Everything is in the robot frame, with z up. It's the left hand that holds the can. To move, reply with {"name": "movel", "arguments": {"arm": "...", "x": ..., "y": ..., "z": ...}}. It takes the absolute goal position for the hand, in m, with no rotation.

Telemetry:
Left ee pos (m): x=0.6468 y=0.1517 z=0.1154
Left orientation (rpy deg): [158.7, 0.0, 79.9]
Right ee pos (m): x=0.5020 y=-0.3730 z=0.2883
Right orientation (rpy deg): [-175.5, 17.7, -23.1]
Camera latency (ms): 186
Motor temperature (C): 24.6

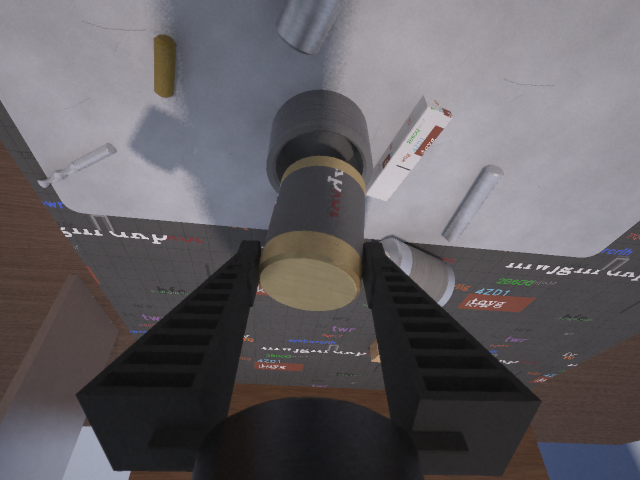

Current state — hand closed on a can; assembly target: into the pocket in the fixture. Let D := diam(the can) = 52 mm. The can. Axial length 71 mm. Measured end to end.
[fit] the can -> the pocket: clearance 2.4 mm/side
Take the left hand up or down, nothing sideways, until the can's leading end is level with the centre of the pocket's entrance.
{"name": "movel", "arguments": {"arm": "left", "x": 0.6468, "y": 0.1517, "z": 0.0986}}
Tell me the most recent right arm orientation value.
[-175.5, 17.7, -23.1]
